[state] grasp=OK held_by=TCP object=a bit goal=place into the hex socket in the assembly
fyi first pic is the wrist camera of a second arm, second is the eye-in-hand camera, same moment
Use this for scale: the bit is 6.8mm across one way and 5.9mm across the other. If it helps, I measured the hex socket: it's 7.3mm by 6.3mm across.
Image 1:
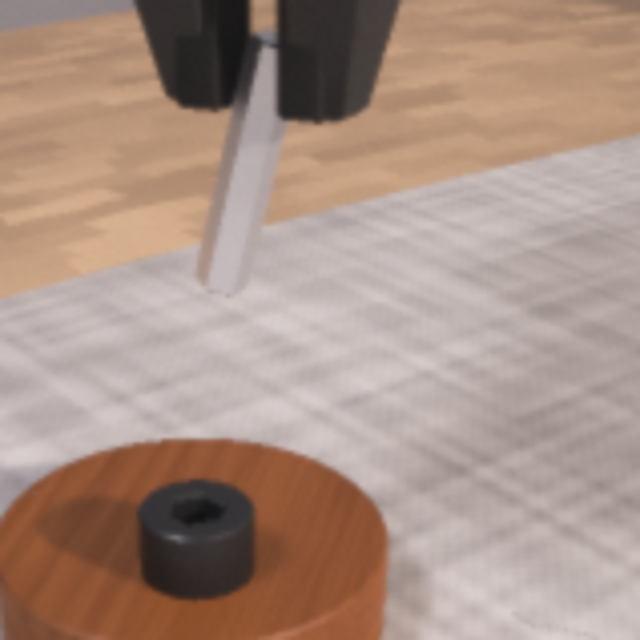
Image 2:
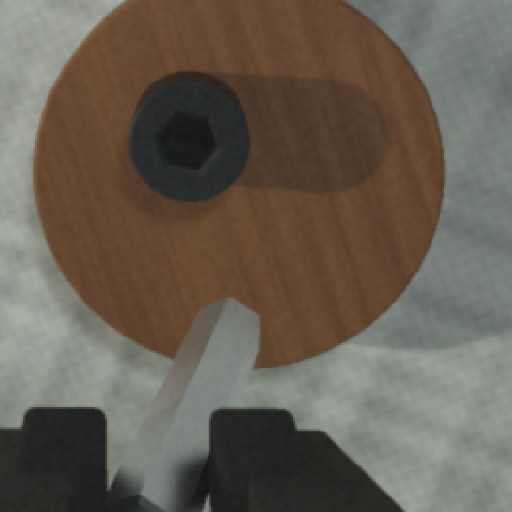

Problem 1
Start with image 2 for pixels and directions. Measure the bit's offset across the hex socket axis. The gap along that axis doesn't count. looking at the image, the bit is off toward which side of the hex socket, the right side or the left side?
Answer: the right side
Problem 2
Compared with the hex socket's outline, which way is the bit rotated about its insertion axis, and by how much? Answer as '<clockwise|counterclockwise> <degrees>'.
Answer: clockwise 18
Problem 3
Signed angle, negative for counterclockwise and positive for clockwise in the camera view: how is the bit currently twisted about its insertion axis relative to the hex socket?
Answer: 18°
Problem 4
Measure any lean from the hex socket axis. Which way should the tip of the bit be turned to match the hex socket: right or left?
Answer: Left
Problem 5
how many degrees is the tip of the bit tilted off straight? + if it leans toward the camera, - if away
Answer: +2°
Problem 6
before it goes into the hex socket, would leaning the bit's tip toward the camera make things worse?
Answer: yes
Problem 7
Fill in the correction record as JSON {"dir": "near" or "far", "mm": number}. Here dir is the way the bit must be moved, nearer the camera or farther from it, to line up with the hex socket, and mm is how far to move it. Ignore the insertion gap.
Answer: {"dir": "near", "mm": 12.6}
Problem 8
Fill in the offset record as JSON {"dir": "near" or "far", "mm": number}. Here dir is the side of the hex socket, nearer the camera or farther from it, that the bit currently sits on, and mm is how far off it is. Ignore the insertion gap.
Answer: {"dir": "far", "mm": 12.6}
